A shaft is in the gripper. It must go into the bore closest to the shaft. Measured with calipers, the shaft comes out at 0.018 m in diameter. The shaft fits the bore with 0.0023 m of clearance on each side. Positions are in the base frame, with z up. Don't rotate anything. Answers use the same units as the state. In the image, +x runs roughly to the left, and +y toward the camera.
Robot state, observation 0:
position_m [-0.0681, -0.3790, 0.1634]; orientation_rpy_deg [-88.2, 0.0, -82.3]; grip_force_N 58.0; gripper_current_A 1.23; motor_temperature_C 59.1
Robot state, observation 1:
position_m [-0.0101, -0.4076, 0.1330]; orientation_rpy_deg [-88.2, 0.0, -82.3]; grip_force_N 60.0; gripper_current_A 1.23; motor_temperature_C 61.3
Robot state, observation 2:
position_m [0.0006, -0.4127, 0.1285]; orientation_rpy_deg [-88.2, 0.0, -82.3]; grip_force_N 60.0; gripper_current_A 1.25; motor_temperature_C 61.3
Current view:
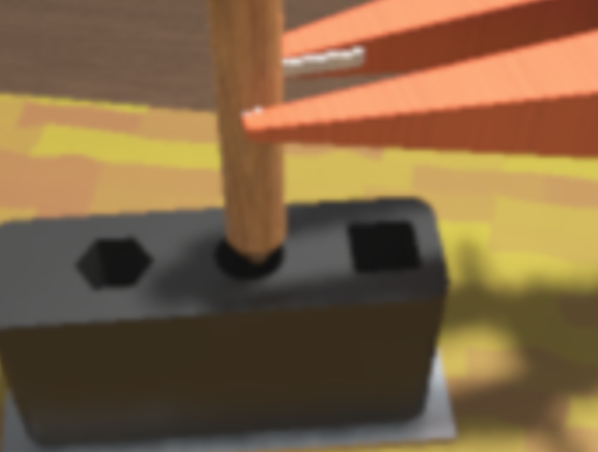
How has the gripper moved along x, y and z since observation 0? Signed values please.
[0.0687, -0.0337, -0.0349]
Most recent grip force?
60.0 N
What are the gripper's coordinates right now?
[0.0006, -0.4127, 0.1285]
